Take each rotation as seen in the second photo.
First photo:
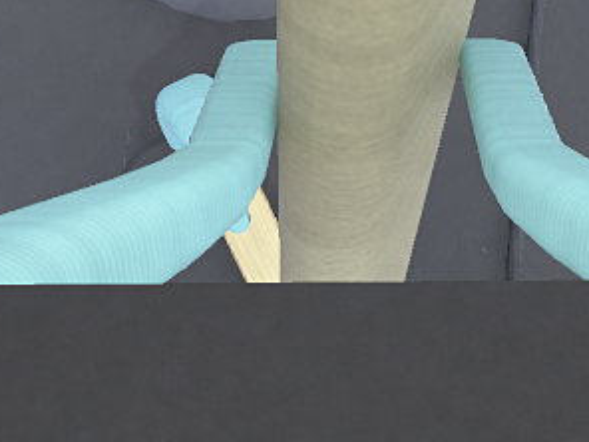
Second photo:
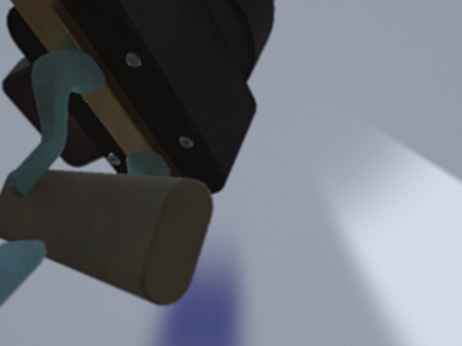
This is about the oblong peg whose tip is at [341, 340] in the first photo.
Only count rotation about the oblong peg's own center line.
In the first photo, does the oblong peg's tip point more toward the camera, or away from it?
Away

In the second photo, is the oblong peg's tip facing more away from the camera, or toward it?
Toward

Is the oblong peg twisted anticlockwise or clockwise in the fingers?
Anticlockwise

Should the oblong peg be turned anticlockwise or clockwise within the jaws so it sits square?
Clockwise
